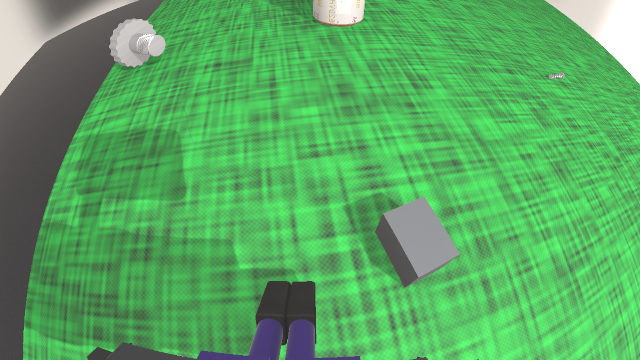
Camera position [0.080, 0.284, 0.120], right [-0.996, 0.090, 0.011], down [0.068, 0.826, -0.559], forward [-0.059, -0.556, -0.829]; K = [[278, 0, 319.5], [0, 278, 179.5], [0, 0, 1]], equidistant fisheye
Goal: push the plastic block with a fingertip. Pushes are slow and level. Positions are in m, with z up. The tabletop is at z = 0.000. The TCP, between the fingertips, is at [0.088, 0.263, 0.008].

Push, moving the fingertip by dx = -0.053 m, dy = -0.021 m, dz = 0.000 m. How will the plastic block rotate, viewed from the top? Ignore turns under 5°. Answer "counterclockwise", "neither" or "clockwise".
clockwise

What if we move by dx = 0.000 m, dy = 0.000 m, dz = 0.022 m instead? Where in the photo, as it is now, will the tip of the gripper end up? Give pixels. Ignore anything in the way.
[286, 282]

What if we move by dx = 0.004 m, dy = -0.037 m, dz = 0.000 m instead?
[278, 214]
